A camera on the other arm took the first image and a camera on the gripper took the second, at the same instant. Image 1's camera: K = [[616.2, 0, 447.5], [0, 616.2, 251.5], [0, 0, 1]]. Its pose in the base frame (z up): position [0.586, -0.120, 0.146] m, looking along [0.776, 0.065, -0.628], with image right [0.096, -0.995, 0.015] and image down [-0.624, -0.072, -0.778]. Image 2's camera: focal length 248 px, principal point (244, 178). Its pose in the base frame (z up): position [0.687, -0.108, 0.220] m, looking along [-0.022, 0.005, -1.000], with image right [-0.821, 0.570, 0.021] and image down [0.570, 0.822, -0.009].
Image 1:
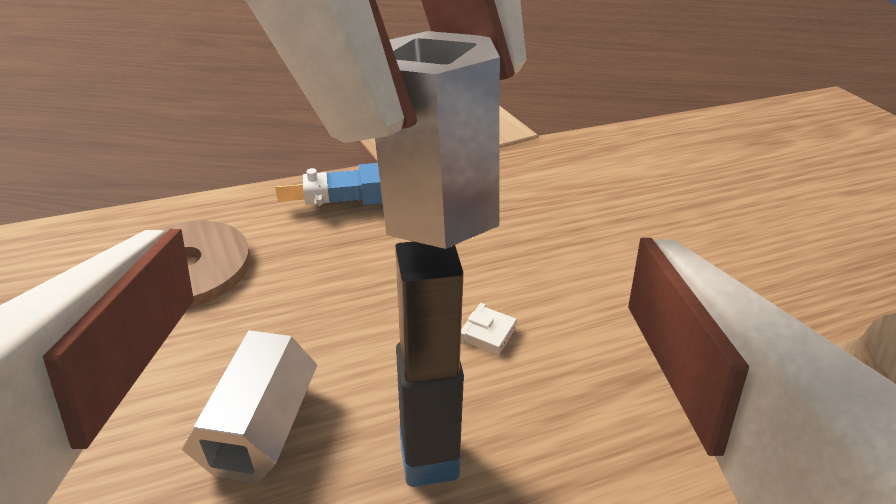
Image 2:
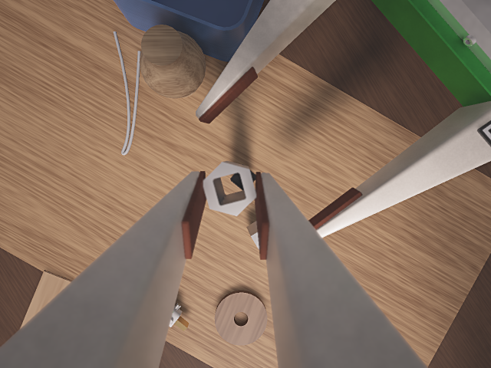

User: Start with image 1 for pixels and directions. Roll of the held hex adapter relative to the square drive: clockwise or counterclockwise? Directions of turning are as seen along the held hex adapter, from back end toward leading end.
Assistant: Clockwise

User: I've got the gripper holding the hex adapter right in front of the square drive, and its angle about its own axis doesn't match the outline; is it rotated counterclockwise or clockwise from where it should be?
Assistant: It's rotated 36° clockwise from where it should be.

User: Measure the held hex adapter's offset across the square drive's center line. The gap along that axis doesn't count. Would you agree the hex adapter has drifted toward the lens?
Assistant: No

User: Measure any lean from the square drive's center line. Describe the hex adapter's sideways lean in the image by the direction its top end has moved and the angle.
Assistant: Left, 3°

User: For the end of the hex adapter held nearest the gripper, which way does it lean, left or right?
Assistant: left

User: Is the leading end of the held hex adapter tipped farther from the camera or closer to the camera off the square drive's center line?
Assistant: Closer

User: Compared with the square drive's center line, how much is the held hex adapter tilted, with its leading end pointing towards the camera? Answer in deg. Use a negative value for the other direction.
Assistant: +5
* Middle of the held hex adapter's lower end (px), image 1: (440, 215)
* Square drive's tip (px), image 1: (428, 258)
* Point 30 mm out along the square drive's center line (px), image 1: (427, 128)
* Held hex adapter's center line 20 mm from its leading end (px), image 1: (435, 125)
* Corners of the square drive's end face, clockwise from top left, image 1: (394, 243), (452, 237), (464, 275), (401, 282)
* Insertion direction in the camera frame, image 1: [-0.02, 0.78, 0.63]
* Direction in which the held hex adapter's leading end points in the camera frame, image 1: [0.04, 0.82, 0.56]
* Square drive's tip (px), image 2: (243, 177)
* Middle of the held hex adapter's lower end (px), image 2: (232, 181)
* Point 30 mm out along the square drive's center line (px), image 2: (244, 177)
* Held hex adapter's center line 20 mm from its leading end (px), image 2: (231, 185)
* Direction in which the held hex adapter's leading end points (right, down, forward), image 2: [0.00, -0.09, 1.00]
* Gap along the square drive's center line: 6.4 mm
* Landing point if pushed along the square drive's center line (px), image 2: (233, 181)
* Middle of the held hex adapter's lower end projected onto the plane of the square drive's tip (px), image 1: (440, 239)

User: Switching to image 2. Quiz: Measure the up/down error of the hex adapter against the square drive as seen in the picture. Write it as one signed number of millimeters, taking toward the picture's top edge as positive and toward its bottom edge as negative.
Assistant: -2.5 mm

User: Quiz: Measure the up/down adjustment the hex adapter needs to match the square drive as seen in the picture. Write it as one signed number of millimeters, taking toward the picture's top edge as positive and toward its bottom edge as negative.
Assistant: +2.5 mm
